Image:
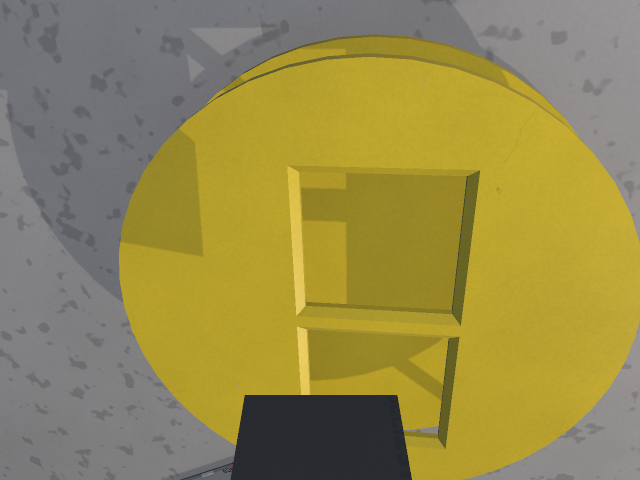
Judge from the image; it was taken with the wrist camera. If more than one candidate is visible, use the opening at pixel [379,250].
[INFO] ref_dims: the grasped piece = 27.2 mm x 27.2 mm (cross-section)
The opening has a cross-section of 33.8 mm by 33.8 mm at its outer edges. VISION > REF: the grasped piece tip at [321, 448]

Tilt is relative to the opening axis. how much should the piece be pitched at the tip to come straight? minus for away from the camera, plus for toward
+2°
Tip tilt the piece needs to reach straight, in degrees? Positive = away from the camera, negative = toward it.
-2°
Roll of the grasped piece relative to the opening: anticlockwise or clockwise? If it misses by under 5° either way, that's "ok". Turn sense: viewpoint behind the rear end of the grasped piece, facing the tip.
ok
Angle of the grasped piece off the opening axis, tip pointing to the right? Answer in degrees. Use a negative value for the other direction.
-7
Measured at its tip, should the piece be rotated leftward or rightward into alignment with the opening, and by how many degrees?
Rightward, 7°
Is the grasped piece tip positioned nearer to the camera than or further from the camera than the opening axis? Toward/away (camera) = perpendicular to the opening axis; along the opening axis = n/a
further
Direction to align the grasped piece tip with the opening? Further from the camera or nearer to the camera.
nearer
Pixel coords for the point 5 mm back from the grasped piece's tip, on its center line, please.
[321, 470]
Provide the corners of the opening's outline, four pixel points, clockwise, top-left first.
[297, 174], [468, 179], [452, 318], [304, 309]
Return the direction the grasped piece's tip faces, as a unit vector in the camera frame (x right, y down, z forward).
[0.00, -0.47, 0.88]
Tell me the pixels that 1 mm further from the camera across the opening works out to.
4.0
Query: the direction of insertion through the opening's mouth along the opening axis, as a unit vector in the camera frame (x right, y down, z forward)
[0.13, -0.50, 0.86]
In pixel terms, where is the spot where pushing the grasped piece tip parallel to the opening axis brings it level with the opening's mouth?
[338, 341]
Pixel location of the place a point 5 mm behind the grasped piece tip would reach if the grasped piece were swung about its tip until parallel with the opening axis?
[317, 470]
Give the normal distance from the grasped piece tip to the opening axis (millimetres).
27 mm
